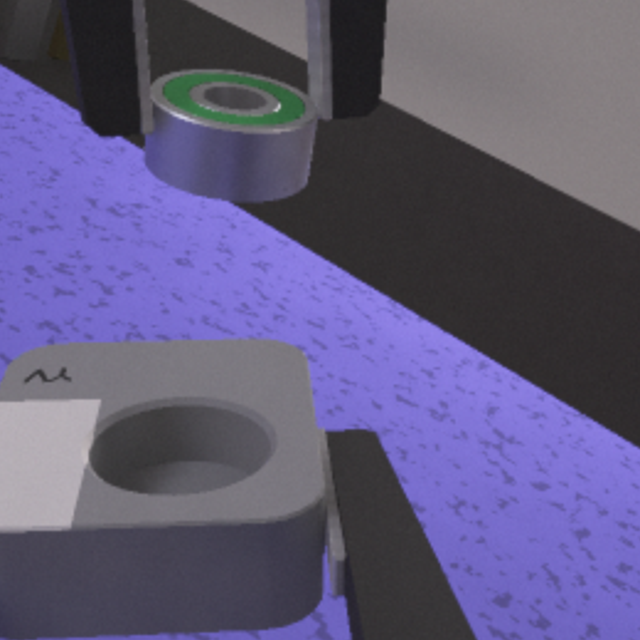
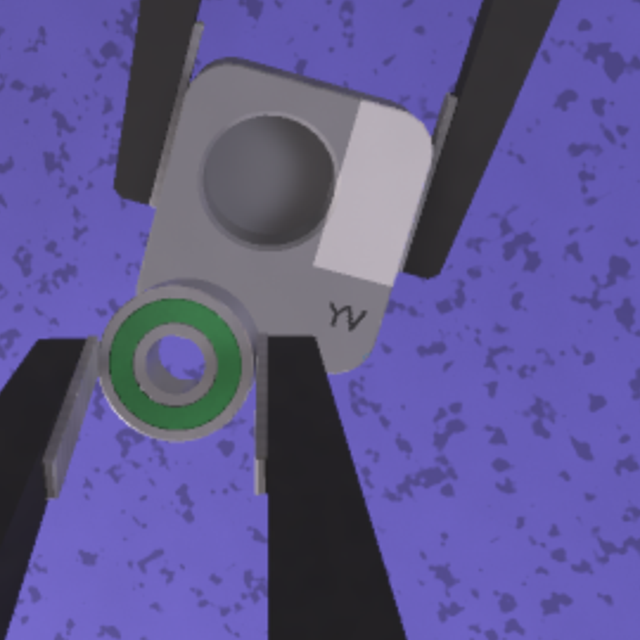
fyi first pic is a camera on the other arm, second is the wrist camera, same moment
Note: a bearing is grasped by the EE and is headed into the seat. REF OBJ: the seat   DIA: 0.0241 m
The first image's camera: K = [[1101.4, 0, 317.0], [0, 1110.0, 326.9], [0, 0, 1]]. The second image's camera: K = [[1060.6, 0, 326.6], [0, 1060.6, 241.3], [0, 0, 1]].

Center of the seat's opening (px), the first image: (180, 442)
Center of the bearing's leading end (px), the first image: (226, 166)
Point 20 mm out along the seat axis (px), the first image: (172, 302)
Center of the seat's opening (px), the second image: (269, 182)
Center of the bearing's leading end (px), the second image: (187, 352)
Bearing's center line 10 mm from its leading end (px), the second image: (175, 364)
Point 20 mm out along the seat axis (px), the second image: (269, 205)
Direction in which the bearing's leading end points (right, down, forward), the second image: [0.05, -0.08, 1.00]
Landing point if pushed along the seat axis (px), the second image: (199, 295)
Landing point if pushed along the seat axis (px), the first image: (232, 362)
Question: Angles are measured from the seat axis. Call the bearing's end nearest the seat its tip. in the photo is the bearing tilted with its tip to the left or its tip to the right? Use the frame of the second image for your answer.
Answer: right
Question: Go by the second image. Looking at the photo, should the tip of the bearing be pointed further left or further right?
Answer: It should be pointed further left.
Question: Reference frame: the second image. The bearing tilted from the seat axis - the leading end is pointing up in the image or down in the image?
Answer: Down
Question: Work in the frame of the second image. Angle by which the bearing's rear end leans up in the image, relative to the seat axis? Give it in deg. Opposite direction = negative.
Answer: 9
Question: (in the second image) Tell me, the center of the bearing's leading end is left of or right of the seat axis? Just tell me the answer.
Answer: Left
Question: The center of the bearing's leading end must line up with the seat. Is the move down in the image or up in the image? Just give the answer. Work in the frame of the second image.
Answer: Up
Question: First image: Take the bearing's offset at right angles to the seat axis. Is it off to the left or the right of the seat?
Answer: right
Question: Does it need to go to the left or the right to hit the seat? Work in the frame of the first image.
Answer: left
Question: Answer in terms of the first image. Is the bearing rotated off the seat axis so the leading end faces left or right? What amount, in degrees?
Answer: 8° left
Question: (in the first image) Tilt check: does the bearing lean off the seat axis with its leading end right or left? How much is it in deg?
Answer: 8° left
